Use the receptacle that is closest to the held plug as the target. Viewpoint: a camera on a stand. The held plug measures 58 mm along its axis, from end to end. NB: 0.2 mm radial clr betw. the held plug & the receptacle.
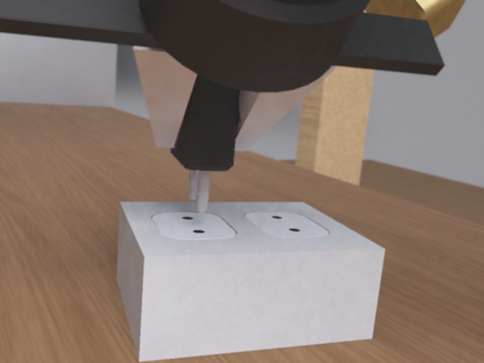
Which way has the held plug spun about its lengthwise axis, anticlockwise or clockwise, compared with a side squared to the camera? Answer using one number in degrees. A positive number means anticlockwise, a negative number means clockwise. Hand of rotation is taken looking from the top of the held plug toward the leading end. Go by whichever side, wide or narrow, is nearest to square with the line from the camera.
11.8
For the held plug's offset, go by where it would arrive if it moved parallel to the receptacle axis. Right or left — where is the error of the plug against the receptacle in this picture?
Right
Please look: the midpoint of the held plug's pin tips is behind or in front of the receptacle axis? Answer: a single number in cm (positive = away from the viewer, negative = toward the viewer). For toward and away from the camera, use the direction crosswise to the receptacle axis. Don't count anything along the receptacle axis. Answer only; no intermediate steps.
-0.34
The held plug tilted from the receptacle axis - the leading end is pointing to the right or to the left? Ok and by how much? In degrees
0.0°
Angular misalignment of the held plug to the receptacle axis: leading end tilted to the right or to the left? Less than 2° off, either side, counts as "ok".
ok
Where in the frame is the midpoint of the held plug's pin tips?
[197, 205]
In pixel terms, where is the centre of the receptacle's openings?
[192, 224]
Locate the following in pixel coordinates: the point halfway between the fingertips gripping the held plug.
[200, 138]
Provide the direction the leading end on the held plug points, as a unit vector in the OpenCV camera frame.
[-0.09, 0.98, 0.20]
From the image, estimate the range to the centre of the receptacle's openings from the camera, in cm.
21.4 cm
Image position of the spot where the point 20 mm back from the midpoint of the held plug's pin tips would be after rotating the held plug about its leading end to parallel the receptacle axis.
[200, 155]
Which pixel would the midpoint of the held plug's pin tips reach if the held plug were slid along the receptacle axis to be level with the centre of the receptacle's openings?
[195, 227]
